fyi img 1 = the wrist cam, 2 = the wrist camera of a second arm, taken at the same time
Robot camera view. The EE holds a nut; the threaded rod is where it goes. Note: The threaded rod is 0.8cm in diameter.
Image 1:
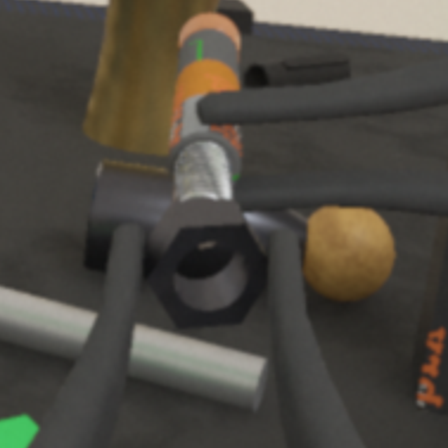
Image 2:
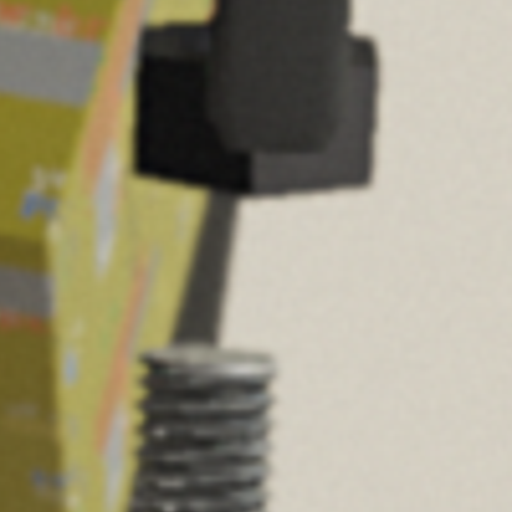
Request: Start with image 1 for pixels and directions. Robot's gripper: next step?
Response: Tilt the nut's tail end 11° left, pivoting on its leading end. Shift the nut 1.8 mm farther from the camera. Then slide it straight on.

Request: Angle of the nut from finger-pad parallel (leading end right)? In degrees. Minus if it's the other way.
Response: -11
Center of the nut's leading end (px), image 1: (200, 247)
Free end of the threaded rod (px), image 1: (201, 221)
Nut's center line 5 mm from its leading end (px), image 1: (208, 268)
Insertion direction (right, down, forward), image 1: [-0.01, -0.25, 0.97]
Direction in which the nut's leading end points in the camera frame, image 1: [-0.21, -0.25, 0.95]
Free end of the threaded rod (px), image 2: (208, 354)
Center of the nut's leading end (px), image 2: (251, 167)
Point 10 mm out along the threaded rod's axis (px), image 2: (218, 169)
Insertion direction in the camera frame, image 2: [-0.05, 1.00, 0.01]
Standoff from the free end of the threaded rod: 10.2 mm
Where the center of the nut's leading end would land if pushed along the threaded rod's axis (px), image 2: (242, 356)
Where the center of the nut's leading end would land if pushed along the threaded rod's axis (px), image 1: (202, 208)

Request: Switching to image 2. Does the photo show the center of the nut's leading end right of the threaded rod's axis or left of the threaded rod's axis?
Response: Right

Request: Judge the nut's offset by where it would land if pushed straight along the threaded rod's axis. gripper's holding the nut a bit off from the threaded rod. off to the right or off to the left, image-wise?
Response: to the right
